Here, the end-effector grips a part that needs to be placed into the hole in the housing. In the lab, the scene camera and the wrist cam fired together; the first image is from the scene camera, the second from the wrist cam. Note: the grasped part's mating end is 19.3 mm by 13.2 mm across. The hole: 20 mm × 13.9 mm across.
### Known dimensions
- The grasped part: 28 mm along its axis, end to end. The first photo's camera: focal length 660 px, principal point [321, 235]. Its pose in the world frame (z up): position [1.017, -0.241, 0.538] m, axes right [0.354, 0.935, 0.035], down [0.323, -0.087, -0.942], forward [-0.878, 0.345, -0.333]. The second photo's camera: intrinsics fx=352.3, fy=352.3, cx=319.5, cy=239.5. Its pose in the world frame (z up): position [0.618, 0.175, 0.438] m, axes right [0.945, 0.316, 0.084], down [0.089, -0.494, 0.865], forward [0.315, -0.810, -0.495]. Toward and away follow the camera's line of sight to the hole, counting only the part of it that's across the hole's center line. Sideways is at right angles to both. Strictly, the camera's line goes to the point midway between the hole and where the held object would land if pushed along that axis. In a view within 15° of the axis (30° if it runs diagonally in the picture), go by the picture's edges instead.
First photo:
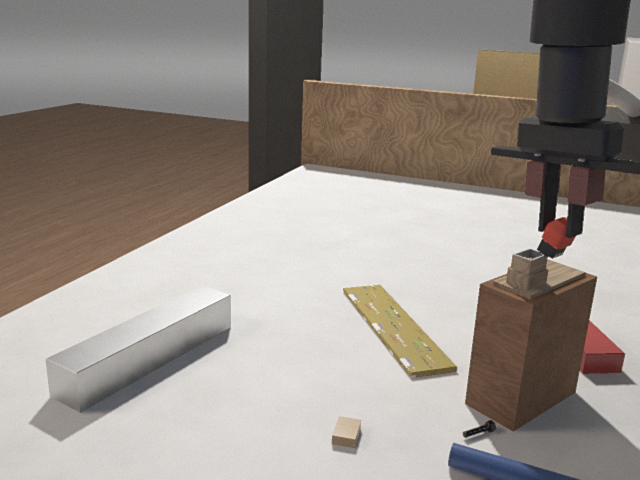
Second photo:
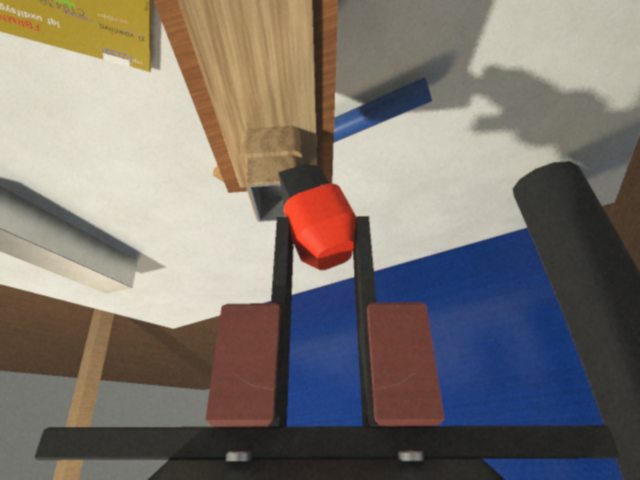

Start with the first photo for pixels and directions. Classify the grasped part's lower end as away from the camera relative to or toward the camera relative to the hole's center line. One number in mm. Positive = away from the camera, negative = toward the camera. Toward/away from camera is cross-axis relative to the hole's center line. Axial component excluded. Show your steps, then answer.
The first photo: leading end at [550, 252], hole at [530, 254]
The second photo: leading end at [300, 185], hole at [275, 203]
Let g be the gap along the axis, d the offset away from the first photo's camera, and s the offset to the right in the first photo
s ≈ 13.9 mm
In the first photo it looks 3.7 mm out along the axis: 0.94 g + 0.33 d = 3.7
In the second photo it looks -5.6 mm out along the axis: 0.81 g - 0.48 d - 0.34 s = -5.6
Solving: g = 2.1 mm, d = 5.3 mm
Answer: 5.3
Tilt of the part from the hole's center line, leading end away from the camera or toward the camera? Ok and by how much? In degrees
Away, 9°
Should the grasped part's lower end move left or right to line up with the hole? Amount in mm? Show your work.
Leading end at [550, 252], hole at [530, 254]
Gap along the axis ≈ 2.1 mm
Pushed straight in, it lands at [550, 254]
Its miss has a component of 19.5 px right
Scale that way ≈ 1.4 px/mm
Offset = 19.5 / 1.4 = 13.9 mm
Answer: Left, 13.9 mm
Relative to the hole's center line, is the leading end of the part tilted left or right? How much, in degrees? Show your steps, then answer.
Leading end at [550, 252]
20 mm back along its center line: [561, 230]
If it were straight, that would be at [554, 227]
The difference has a component of 7.6 px right
At about 1.43 px/mm, that's 7.6 / 1.43 = 5.3 mm
Its tail end leans asin(5.3 / 20) = 15° that way, so its leading end points left
Answer: Left, 15°
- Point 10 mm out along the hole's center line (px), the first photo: [532, 241]
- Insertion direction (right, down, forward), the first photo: [-0.04, 0.94, 0.33]
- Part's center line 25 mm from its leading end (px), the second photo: [331, 248]
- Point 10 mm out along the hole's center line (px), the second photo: [276, 227]
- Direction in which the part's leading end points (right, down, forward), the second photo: [-0.38, -0.80, 0.47]
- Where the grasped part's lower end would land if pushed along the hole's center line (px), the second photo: [300, 180]
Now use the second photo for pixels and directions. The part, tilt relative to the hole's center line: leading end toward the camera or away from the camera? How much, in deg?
Away, 2°
